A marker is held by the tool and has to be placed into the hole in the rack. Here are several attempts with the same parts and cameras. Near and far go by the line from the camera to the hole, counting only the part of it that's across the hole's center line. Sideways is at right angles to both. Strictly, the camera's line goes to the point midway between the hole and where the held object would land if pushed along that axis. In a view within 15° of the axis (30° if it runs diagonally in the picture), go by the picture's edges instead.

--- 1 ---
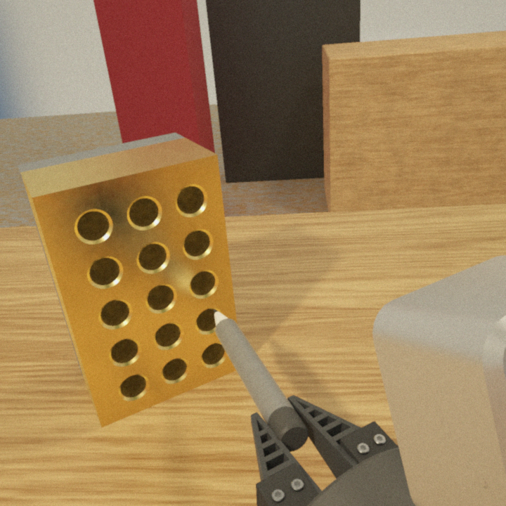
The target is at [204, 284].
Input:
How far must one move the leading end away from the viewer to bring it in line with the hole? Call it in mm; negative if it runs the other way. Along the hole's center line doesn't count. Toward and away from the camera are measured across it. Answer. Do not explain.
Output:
-14
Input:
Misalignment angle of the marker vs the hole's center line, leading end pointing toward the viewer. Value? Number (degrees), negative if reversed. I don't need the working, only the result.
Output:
-11
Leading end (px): [214, 310]
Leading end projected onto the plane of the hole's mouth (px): [209, 303]
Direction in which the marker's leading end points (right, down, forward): [-0.32, -0.30, 0.90]

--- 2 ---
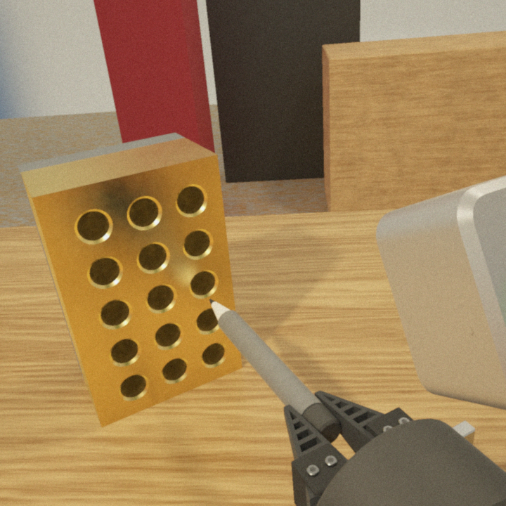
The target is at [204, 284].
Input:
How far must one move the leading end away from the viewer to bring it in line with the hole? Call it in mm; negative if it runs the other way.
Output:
-8
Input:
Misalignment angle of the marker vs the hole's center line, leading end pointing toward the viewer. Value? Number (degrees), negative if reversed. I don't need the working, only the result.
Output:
-1
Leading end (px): [210, 299]
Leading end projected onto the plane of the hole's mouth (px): [206, 295]
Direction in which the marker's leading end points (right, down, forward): [-0.46, -0.37, 0.81]

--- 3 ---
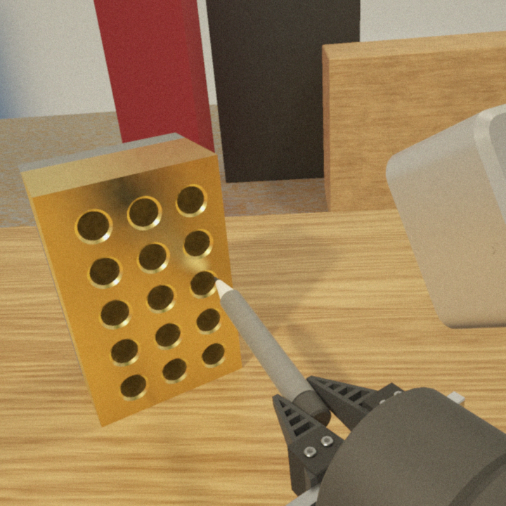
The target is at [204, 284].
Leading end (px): [214, 277]
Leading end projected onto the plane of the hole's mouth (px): [213, 275]
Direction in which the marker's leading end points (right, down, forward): [-0.40, -0.44, 0.80]

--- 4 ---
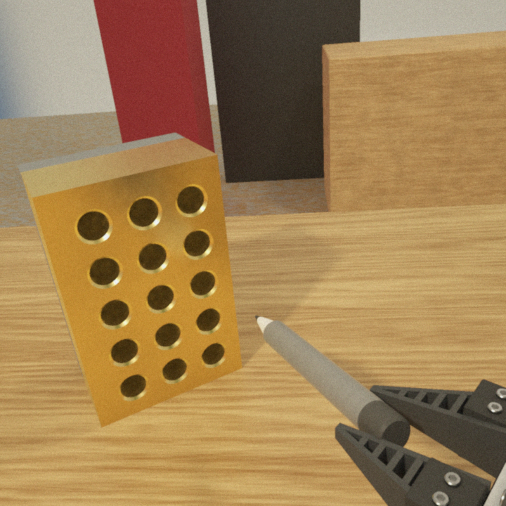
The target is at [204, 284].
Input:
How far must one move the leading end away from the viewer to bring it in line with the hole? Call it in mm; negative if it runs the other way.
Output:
-7
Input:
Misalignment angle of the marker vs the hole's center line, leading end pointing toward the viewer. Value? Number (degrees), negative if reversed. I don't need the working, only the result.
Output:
-14
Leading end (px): [255, 316]
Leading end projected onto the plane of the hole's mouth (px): [220, 281]
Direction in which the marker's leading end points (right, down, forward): [-0.36, -0.20, 0.91]

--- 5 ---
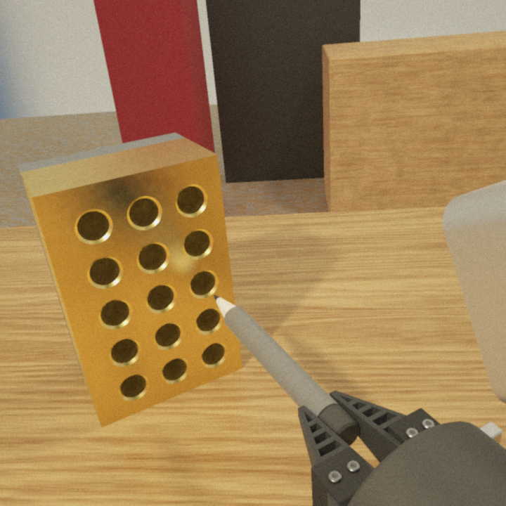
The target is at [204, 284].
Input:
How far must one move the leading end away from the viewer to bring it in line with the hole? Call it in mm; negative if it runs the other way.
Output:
0
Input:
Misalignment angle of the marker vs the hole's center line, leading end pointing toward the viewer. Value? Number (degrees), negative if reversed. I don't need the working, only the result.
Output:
0
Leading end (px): [214, 295]
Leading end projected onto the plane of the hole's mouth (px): [204, 284]
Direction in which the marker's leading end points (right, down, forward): [-0.48, -0.37, 0.79]

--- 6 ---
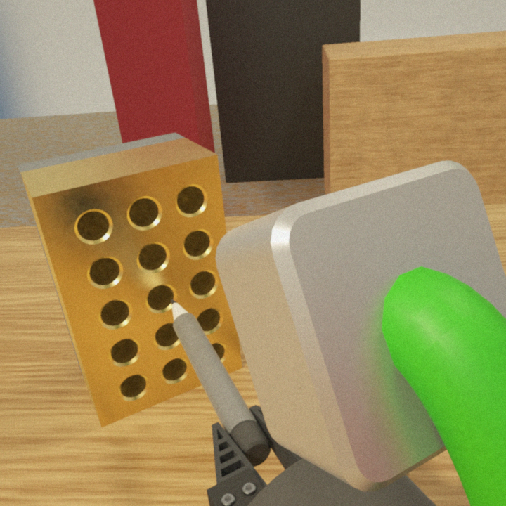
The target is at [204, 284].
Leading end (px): [172, 300]
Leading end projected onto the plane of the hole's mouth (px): [169, 296]
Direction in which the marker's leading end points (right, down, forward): [-0.39, -0.39, 0.83]

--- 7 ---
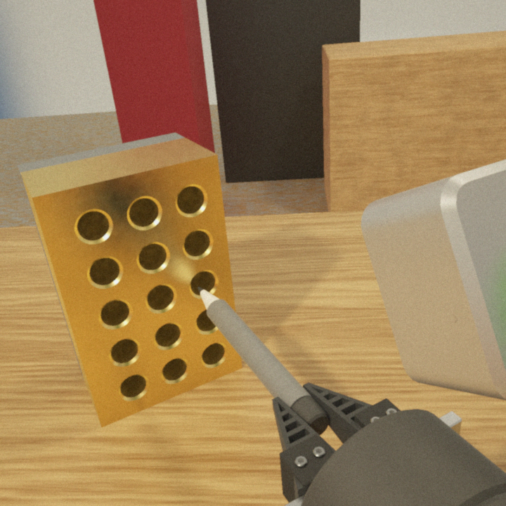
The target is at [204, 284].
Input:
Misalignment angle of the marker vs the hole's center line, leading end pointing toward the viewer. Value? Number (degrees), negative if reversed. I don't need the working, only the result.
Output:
2
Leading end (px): [198, 287]
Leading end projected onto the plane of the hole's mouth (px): [197, 286]
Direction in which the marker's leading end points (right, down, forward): [-0.48, -0.41, 0.78]

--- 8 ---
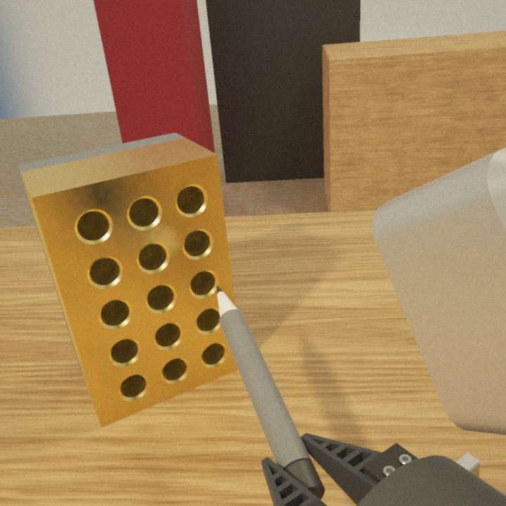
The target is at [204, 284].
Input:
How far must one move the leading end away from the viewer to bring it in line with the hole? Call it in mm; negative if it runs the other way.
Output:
14
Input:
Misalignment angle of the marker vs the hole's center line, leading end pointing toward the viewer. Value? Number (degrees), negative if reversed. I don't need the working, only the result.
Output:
4
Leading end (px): [217, 286]
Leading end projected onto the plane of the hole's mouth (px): [197, 266]
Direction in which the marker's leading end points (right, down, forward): [-0.32, -0.57, 0.76]
